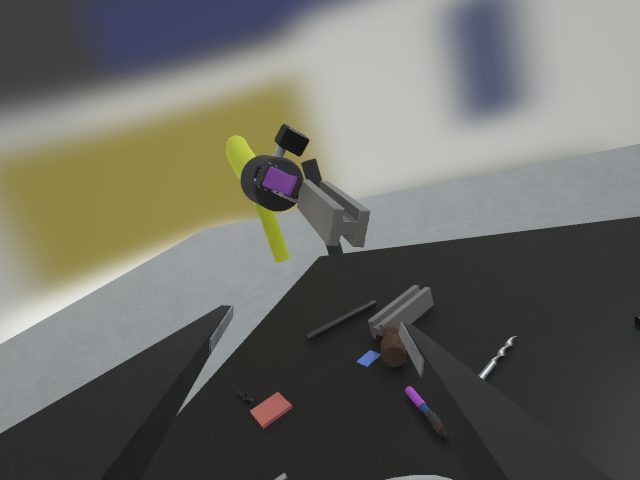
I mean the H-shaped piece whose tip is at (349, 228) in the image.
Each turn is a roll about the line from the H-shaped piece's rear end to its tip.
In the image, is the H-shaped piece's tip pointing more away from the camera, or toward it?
toward
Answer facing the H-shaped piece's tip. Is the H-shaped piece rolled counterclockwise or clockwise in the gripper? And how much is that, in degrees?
counterclockwise, 21.3°
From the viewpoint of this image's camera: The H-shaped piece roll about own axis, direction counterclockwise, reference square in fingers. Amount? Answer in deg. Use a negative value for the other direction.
21.3
